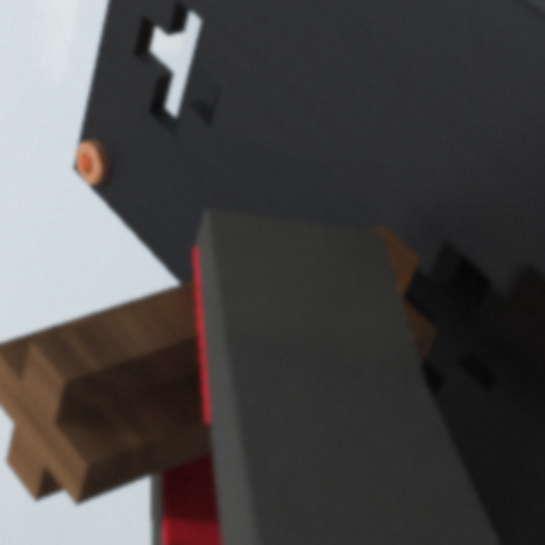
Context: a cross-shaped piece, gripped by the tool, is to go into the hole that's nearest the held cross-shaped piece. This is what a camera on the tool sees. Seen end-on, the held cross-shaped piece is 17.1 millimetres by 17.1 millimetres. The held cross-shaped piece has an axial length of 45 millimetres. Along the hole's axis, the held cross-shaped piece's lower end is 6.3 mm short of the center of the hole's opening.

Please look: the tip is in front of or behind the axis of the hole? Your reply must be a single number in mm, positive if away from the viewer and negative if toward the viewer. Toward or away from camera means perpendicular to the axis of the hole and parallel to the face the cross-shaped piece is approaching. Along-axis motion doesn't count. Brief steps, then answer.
Tip at (376, 300), hole at (444, 322)
Gap along the axis ≈ 6.3 mm
Pushed straight in, it lands at (417, 285)
Its miss has a component of 12.1 px away from the viewer
Scale that way ≈ 6.22 px/mm
Offset = 12.1 / 6.22 = 1.9 mm
Final answer: 1.9
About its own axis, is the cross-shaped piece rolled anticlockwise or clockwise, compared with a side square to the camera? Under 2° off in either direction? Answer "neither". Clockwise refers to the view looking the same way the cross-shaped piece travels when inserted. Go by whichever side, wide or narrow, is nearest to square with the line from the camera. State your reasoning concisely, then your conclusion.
Across its tip, its midline runs from (327, 253) to (428, 350)
Square to the camera, that would run from (349, 228) to (403, 372)
So it's rolled about 36° anticlockwise
Final answer: Anticlockwise
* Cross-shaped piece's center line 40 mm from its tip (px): (79, 407)
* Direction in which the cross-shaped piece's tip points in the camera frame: [0.83, -0.27, 0.49]
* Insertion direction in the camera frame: [0.83, -0.27, 0.48]
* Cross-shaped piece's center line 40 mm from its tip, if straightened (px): (78, 408)
